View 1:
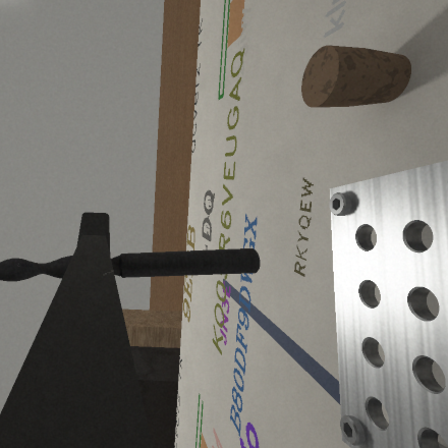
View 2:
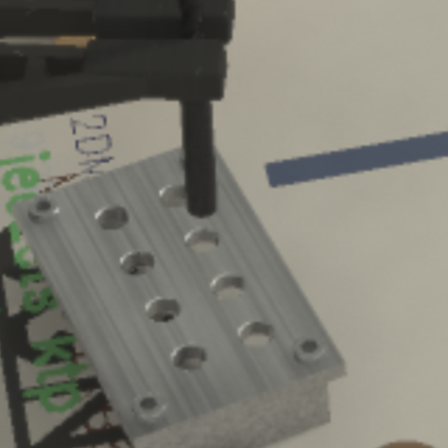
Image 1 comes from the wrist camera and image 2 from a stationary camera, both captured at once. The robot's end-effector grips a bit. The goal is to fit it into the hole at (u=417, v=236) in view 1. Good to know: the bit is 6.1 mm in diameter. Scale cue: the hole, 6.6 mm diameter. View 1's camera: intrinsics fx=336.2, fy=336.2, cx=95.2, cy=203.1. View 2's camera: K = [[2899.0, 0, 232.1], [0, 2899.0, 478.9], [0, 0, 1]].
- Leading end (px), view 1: [256, 260]
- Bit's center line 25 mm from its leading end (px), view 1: [154, 264]
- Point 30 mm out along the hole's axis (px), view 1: [281, 231]
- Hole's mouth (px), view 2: [189, 356]
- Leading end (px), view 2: [202, 210]
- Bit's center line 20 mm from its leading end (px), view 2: [197, 128]
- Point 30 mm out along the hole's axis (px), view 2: [176, 253]
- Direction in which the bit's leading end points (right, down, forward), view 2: [0.04, 0.71, 0.71]
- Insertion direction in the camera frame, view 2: [0.08, 0.63, 0.77]
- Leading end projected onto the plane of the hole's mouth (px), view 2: [215, 320]
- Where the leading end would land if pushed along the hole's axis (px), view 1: [387, 265]
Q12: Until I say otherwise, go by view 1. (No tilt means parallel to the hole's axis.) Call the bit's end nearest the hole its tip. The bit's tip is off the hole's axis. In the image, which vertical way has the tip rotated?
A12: Up
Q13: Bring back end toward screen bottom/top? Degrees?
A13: Toward screen top, 4°
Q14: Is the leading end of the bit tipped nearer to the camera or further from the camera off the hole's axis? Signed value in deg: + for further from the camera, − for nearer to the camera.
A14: -4
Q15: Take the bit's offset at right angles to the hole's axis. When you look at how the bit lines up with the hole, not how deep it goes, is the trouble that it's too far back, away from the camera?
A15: Yes
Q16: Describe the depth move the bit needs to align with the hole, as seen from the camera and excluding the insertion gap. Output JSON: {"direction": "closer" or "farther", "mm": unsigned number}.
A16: {"direction": "closer", "mm": 8.4}
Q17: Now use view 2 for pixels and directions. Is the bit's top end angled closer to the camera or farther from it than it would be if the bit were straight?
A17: It's angled farther from the camera.
